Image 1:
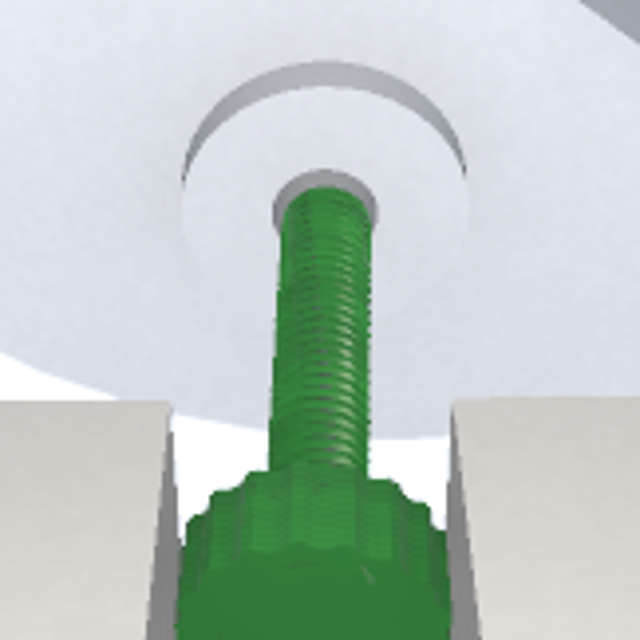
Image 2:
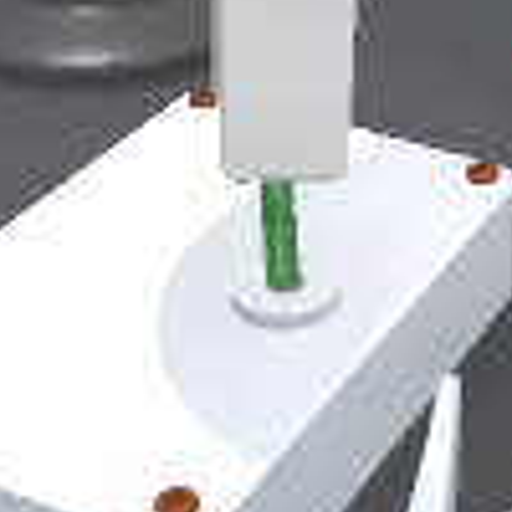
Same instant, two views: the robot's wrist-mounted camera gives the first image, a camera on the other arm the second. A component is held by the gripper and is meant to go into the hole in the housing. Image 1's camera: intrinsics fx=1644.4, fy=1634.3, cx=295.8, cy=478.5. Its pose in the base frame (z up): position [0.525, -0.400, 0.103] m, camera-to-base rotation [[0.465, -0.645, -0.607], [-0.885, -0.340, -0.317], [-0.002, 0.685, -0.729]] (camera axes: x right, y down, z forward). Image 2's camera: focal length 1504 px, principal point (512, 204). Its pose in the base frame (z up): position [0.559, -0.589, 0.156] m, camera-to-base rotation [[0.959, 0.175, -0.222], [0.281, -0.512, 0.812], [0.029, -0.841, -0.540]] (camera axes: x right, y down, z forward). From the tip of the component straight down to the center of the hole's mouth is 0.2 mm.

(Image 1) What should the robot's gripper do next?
It's lined up and straight, so slide it straight in.

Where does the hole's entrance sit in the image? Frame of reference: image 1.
(324, 214)

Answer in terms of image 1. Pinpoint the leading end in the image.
(326, 221)

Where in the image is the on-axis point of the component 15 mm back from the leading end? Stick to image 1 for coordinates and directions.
(320, 394)

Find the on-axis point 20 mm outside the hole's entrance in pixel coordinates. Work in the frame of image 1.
(329, 455)

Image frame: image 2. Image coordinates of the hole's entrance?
(285, 282)

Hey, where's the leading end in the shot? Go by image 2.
(283, 282)

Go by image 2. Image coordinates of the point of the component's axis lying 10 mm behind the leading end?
(279, 223)

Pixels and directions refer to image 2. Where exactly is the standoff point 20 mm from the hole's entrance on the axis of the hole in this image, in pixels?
(277, 165)

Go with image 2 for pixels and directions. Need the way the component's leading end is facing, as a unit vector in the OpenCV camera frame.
[-0.02, 0.86, 0.52]

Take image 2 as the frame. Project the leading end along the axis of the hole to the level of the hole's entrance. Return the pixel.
(283, 283)

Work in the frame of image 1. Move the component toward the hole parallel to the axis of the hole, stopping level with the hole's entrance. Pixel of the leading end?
(326, 219)

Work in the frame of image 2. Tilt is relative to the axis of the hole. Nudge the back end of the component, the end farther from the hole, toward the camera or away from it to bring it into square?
Toward the camera

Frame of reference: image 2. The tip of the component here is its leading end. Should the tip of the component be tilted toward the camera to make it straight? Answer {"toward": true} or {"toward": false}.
{"toward": false}
